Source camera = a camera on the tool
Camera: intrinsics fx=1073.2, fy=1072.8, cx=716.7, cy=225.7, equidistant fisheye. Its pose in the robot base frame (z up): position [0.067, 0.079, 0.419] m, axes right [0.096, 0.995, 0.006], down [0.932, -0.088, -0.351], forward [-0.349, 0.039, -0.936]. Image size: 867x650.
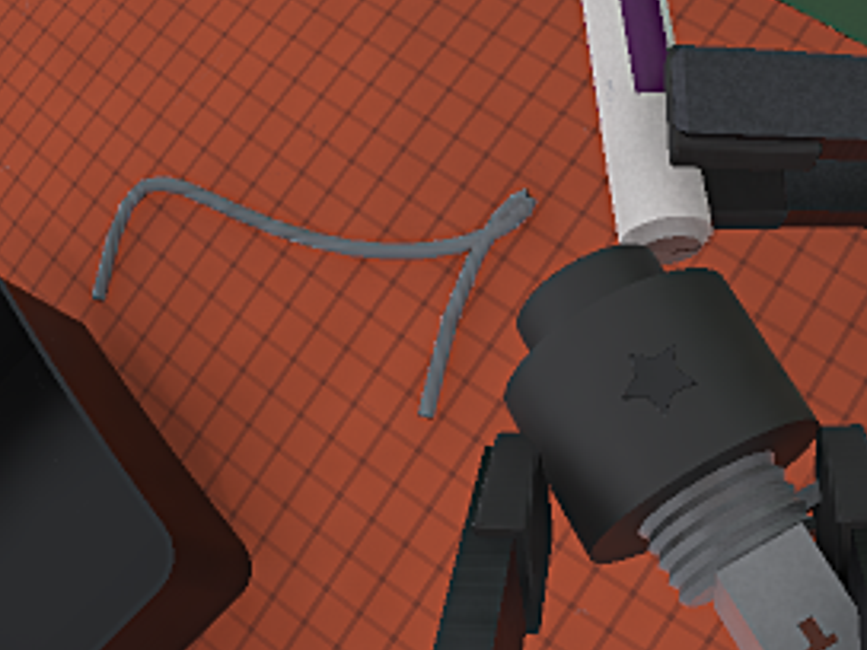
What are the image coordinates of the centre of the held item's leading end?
x=585, y=292

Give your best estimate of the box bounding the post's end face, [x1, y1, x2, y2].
[636, 236, 701, 265]

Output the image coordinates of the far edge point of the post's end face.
x=669, y=264

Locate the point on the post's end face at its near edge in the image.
x=667, y=237

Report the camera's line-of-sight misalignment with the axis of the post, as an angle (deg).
66

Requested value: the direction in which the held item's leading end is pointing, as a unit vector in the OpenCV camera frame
[-0.51, -0.76, 0.40]

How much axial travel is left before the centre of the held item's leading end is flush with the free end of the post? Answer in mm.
3.8 mm

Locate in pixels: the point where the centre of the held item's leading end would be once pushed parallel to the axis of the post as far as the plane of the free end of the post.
x=582, y=267

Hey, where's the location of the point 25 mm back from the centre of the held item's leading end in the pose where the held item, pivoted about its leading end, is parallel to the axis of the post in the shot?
x=613, y=467

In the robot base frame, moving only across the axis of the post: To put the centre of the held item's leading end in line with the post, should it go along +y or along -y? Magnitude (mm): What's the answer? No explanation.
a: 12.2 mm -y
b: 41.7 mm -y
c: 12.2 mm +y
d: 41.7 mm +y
c

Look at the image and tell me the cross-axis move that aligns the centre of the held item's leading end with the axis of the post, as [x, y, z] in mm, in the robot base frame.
[-1.1, 12.2, 0.5]

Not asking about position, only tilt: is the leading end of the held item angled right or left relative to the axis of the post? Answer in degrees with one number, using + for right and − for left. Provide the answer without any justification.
-20

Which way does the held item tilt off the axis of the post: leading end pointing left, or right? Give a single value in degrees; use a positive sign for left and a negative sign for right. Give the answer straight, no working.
20

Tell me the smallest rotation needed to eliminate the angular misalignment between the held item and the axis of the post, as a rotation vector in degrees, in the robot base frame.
[1, 2, -20]

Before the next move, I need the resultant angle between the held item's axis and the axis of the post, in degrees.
20
